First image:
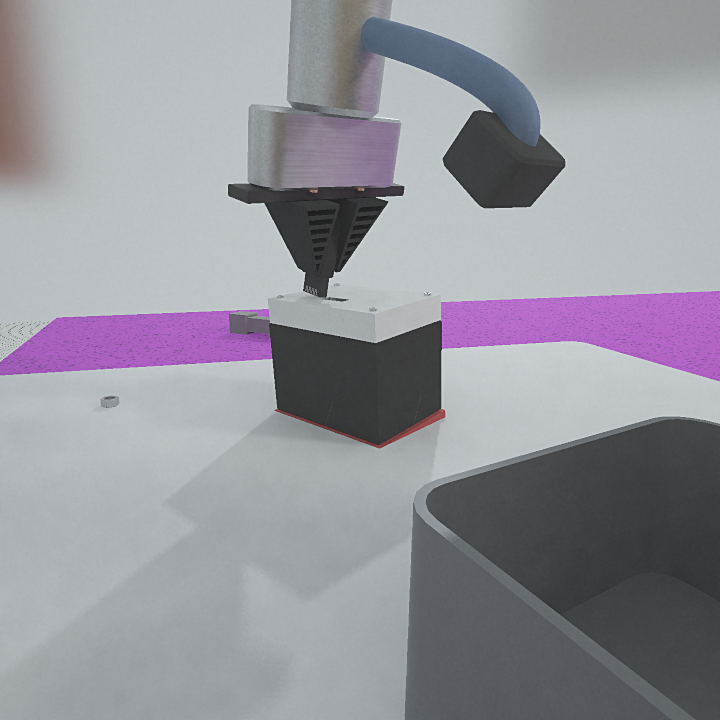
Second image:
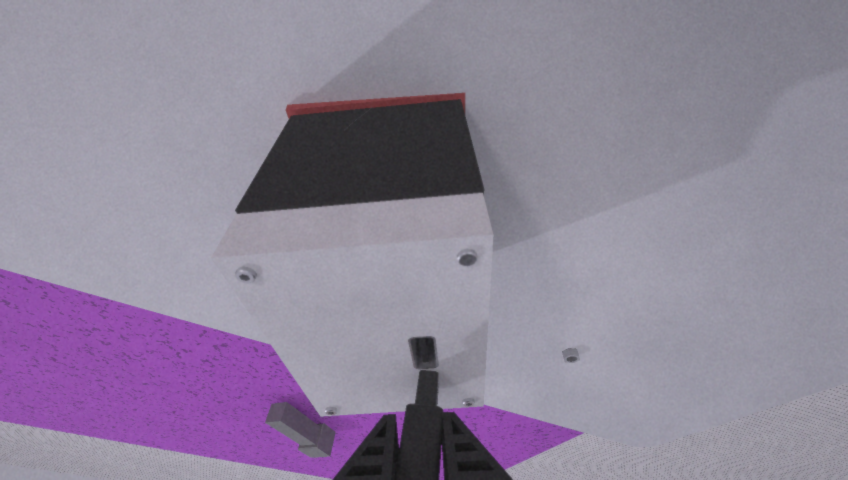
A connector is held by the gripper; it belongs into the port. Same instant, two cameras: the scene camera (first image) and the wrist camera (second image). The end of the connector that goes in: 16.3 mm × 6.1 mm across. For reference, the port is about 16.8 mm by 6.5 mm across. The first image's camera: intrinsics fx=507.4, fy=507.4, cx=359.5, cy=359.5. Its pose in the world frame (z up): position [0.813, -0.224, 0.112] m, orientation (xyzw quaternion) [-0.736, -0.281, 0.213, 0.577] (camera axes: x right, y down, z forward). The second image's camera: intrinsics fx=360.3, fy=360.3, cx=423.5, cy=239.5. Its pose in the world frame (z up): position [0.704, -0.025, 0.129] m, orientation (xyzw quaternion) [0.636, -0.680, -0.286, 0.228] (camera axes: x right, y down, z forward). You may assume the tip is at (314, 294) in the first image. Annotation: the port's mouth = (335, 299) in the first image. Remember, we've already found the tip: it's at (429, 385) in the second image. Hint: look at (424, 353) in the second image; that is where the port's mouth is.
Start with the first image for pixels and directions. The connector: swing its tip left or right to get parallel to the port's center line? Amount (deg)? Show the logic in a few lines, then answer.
Tip at (314, 294)
10 mm back along its center line: (316, 277)
If it were straight, that would be at (313, 277)
The difference has a component of 3.4 px right
At about 1.69 px/mm, that's 3.4 / 1.69 = 2.0 mm
Its rear end leans asin(2.0 / 10) = 12° that way, so its tip points left
So: Right, 12 degrees
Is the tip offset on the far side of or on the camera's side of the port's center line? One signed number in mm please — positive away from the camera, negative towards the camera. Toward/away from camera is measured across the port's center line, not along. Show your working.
The first image: tip at (314, 294), port at (335, 299)
The second image: tip at (429, 385), port at (424, 353)
Let g be the gap along the axis, d the offset away from the first image's camera, and s the offset to the right in the first image
s ≈ -12.0 mm
In the first image it looks 3.8 mm out along the axis: 0.98 g + 0.18 d = 3.8
In the second image it looks 1.3 mm across the axis (right is positive): -0.64 d - 0.76 s = 1.3
Solving: g = 1.6 mm, d = 12.2 mm
So: 12.2
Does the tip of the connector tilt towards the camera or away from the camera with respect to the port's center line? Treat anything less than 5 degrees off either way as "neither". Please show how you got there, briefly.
If it were straight, the connector would be seen about 80° from end-on
It's seen about 79° from end-on
Its rear end leans 80 - 79 = 1° towards the camera, so its tip points away from the camera
So: neither
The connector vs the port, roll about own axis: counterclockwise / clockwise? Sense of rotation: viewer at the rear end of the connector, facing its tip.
Clockwise
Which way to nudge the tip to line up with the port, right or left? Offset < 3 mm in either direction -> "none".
Right
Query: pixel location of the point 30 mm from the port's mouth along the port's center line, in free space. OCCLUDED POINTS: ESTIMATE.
(332, 246)
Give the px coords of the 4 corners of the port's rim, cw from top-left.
(321, 298), (329, 297), (350, 299), (342, 301)
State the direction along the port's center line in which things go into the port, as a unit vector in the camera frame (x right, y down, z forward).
[0.04, 0.95, 0.30]
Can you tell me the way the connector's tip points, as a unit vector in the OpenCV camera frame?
[-0.16, 0.94, 0.31]
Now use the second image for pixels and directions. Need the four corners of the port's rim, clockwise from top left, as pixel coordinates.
(409, 338), (433, 336), (436, 367), (415, 368)
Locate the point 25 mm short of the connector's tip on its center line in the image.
(419, 470)
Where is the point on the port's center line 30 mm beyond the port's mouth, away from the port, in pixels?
(427, 471)
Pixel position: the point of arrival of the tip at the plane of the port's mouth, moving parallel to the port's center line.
(428, 381)
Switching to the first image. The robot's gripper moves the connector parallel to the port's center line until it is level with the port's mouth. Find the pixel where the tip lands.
(314, 296)
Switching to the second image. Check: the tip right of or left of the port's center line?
Right
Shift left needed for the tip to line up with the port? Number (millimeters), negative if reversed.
1.2
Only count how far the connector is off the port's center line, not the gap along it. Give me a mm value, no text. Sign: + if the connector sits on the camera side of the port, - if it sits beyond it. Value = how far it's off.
-17.1
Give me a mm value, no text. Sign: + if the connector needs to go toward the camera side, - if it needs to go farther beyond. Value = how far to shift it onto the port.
17.1
